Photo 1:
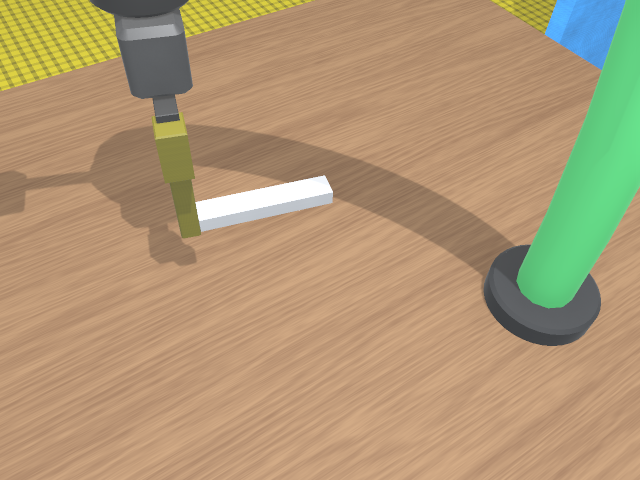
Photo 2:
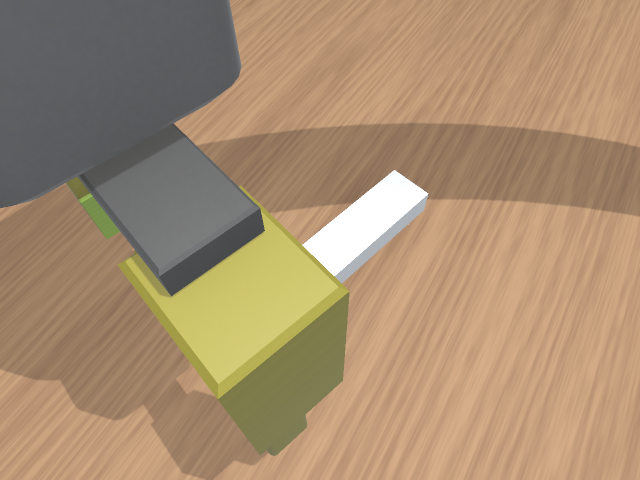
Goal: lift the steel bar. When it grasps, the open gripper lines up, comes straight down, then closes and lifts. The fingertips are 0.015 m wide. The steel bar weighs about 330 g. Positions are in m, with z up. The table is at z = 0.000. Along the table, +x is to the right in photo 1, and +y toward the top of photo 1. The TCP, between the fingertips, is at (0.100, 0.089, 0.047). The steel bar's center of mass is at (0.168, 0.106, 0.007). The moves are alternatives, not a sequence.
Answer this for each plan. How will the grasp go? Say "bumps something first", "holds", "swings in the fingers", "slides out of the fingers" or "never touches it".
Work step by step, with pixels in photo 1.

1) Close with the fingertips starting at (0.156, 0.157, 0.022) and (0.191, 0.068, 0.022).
Open fingertips: (254, 153) and (288, 224)
Their height above the table: 0.022 m
Way in: clear.
Between the pads: nothing. They close 0.007 m short of it.
Answer: never touches it

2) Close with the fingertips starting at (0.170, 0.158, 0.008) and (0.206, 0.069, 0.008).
Open fingertips: (270, 164) and (304, 234)
Their height above the table: 0.008 m
Way in: clear.
The fingers overlap it by 0.007 m from their tips.
Width at the pads: 0.023 m
Once gripped, the pads press on it head-on.
Weight: about 330 g
Center of mass: (264, 202), 0.021 m horizontally from the middle of where it's gripped
The pads can hold that.
Answer: holds

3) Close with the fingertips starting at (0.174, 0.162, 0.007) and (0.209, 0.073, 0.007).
Open fingertips: (273, 162) and (308, 231)
Their height above the table: 0.007 m
Way in: clear.
The fingers overlap it by 0.008 m from their tips.
Width at the pads: 0.023 m
Once gripped, the pads press on it head-on.
Weight: about 330 g
Center of mass: (264, 202), 0.025 m horizontally from the middle of where it's gripped
The pads can hold that.
Answer: holds

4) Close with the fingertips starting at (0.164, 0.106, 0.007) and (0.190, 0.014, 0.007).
Open fingertips: (260, 202) and (284, 285)
Their height above the table: 0.007 m
Way in: a finger hits the steel bar at (251, 190).
Answer: bumps something first

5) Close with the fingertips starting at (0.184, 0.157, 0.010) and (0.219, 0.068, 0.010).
Open fingertips: (284, 163) and (320, 234)
Their height above the table: 0.010 m
Way in: clear.
The fingers overlap it by 0.005 m from their tips.
Width at the pads: 0.024 m
Once gripped, the pads press on it about 5° from head-on.
Weight: about 330 g
Center of mass: (264, 202), 0.034 m horizontally from the middle of where it's gripped
The pads can hold that.
Answer: holds

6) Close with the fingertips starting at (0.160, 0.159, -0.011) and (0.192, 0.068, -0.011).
Open fingertips: (260, 177) and (289, 248)
Their height above the table: -0.011 m
Way in: a finger hits the table at (252, 169).
Answer: bumps something first
